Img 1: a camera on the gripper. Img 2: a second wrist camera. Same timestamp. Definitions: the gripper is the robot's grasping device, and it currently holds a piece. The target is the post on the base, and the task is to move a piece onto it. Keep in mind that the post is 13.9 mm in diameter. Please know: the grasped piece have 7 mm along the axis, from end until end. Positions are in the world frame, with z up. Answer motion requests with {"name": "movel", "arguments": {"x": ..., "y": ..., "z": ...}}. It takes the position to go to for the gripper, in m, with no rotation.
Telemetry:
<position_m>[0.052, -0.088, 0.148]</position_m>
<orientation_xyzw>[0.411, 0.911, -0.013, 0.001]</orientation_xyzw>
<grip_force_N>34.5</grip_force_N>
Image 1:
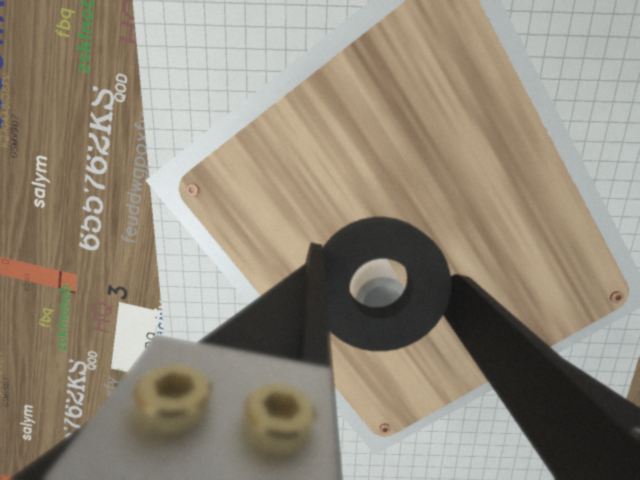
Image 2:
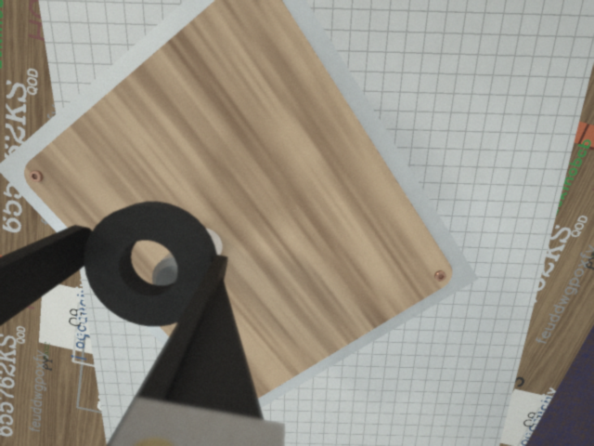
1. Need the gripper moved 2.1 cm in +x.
{"name": "movel", "arguments": {"x": 0.073, "y": -0.088, "z": 0.148}}

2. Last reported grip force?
34.5 N
